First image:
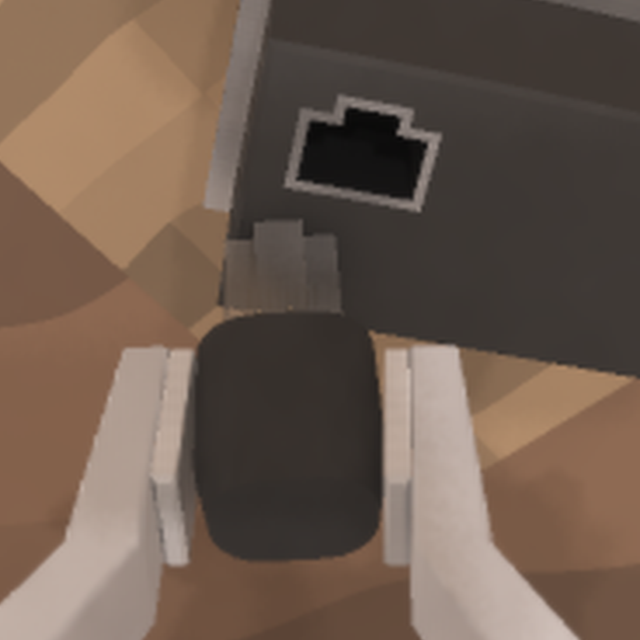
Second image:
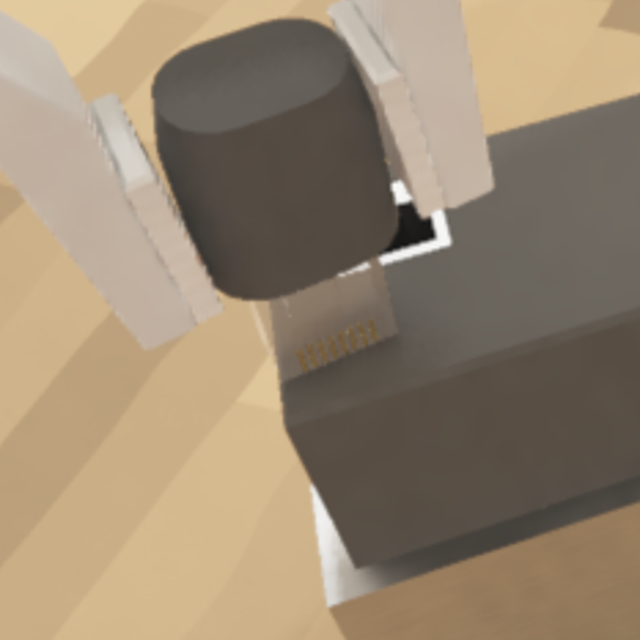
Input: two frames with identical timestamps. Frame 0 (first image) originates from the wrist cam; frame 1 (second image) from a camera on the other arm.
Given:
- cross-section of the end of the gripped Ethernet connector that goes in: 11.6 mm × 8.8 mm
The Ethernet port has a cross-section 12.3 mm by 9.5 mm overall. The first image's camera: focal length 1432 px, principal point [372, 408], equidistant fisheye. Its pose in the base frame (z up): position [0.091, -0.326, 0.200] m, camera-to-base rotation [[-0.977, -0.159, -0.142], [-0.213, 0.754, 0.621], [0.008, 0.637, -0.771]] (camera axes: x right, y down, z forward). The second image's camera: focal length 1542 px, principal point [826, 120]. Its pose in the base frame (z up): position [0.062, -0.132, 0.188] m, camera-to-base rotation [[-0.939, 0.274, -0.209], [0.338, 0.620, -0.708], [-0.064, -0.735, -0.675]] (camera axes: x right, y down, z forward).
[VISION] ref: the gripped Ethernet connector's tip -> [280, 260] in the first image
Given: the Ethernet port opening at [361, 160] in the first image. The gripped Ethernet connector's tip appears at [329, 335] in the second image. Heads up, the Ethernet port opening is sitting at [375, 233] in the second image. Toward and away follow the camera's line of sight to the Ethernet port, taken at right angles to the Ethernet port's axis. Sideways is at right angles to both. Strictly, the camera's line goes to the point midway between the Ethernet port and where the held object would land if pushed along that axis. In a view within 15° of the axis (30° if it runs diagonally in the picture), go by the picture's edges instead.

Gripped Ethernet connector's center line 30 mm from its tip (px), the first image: [291, 471]
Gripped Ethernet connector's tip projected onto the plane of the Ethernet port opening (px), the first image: [281, 256]
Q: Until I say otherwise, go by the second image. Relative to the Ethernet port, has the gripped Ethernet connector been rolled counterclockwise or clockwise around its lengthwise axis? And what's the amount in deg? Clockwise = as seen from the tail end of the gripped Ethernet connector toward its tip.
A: Counterclockwise, 13°
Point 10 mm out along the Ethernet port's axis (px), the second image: [349, 166]
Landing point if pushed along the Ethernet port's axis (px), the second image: [332, 340]
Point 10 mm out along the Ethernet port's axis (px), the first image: [362, 212]
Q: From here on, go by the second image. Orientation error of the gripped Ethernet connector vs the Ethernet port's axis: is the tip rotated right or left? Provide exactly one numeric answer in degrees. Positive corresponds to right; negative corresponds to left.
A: -4
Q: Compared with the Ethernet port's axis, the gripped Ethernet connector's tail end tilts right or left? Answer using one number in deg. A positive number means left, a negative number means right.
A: -4
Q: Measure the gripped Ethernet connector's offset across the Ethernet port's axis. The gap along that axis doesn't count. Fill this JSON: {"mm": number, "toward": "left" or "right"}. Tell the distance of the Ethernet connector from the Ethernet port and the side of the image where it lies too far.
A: {"mm": 8, "toward": "left"}
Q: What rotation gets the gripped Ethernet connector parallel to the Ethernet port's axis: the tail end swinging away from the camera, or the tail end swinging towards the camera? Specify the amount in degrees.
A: Away, 6°
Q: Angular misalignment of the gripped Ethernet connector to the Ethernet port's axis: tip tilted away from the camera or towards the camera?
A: Away
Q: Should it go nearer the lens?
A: No
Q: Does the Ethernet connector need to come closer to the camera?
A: No.
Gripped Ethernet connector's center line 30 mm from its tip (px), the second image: [266, 122]
